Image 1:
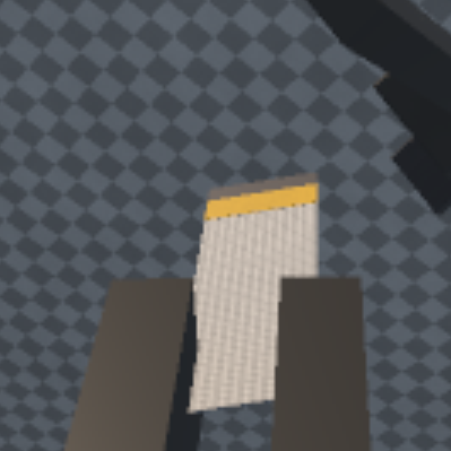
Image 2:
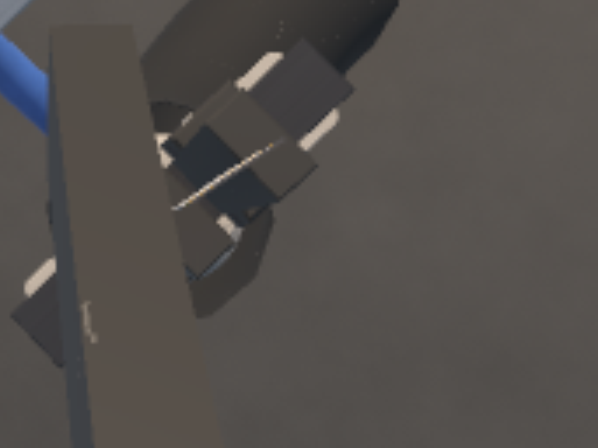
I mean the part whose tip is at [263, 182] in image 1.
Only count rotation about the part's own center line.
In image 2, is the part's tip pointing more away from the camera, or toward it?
Toward

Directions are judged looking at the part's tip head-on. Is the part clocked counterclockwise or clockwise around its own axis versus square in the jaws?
Clockwise
